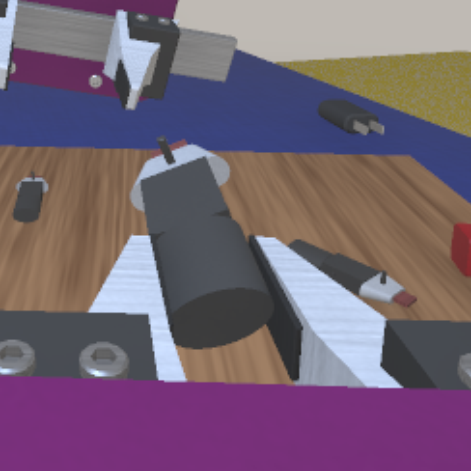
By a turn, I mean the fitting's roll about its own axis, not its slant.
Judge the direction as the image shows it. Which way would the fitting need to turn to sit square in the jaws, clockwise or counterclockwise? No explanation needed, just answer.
clockwise
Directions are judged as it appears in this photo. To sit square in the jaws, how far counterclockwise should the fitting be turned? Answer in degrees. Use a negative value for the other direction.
-23.3
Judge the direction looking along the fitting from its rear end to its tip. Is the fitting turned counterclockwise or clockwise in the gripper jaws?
counterclockwise
